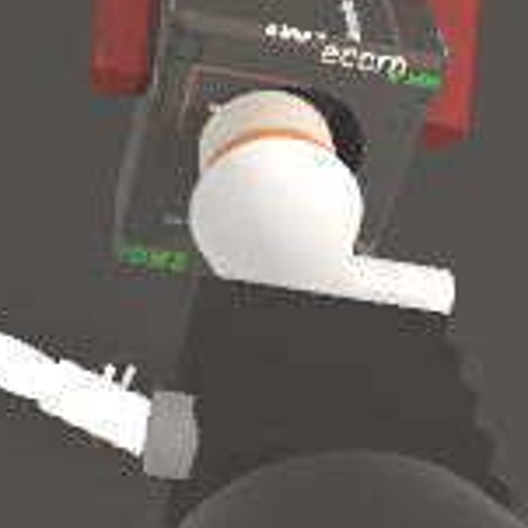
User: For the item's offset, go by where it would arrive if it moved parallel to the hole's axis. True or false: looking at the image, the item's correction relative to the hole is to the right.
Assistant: True
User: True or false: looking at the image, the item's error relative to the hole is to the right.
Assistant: False
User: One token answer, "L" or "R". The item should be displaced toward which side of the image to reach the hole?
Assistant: R
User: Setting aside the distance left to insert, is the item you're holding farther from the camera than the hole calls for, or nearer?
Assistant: Nearer
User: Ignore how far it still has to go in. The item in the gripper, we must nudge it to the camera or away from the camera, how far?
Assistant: Away from the camera, 3.0 mm.
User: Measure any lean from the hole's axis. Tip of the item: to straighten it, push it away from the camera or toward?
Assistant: Toward
